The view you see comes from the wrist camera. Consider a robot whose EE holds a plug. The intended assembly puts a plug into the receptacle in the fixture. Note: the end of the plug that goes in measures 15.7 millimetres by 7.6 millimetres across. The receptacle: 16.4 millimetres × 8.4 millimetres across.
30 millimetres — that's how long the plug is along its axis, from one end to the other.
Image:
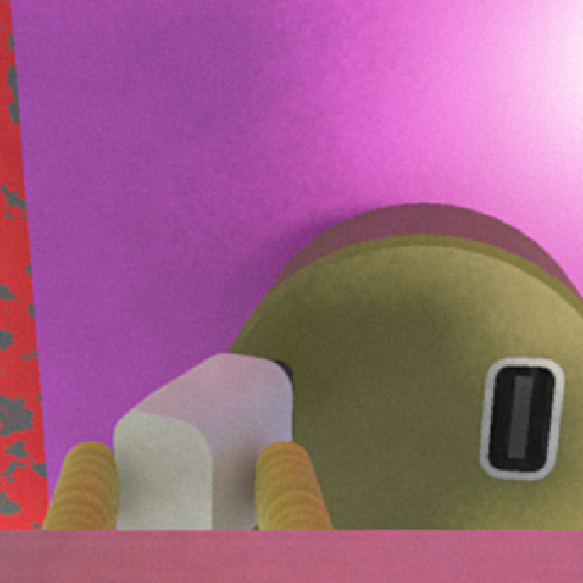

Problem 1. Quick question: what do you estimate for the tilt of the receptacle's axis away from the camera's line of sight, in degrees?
21
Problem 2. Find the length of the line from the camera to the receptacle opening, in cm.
14.6 cm
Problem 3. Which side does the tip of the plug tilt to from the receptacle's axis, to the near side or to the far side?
near side
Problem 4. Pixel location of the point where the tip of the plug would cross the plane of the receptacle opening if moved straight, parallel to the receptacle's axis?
(277, 389)
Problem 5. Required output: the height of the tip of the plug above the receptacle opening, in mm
9.6
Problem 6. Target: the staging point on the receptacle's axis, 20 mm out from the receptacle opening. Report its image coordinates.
(536, 474)
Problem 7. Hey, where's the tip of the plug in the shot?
(268, 410)
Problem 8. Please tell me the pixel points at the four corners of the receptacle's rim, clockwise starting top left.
(495, 364), (557, 366), (545, 474), (486, 470)
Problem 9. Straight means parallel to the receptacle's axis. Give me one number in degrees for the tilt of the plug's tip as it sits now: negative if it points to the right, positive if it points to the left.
-15°
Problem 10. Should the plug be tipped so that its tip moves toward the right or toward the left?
Its tip should move toward the left.
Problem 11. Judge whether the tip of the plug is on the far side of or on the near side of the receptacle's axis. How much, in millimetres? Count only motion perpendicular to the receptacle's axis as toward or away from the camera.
1.8 mm to the near side
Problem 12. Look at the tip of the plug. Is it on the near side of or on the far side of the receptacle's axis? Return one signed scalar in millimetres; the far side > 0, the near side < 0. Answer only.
-1.8
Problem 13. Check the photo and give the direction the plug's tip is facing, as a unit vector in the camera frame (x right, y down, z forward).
[0.48, -0.33, 0.82]
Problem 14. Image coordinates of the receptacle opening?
(520, 419)
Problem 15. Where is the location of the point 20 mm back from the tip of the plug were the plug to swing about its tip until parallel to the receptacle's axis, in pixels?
(244, 464)
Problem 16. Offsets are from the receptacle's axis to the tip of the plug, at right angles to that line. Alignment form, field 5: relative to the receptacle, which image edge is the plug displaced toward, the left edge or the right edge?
Left edge
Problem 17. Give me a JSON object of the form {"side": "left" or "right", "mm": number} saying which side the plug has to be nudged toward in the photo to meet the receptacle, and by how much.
{"side": "right", "mm": 35.4}
